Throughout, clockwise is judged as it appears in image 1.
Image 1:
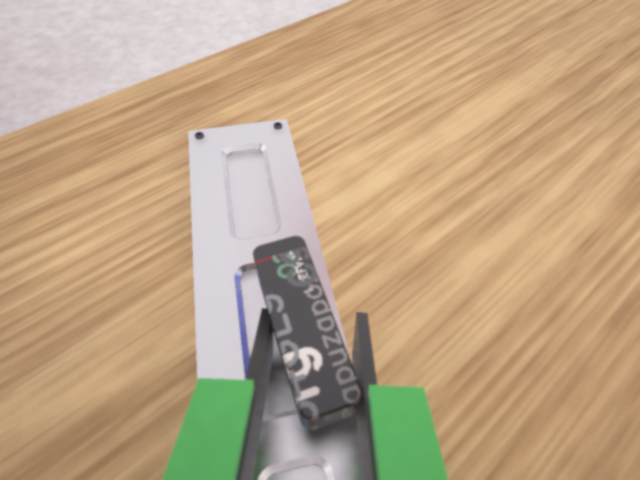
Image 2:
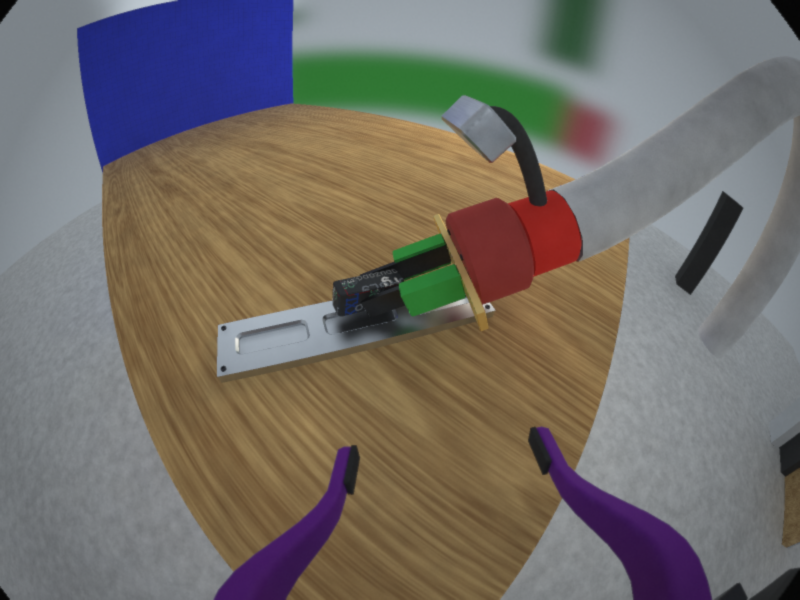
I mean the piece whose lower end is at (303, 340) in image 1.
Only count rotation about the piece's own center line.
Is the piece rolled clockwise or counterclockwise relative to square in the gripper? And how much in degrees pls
Counterclockwise, 21°
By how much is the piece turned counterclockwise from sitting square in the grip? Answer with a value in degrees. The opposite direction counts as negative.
21
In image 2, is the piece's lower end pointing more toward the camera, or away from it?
Away
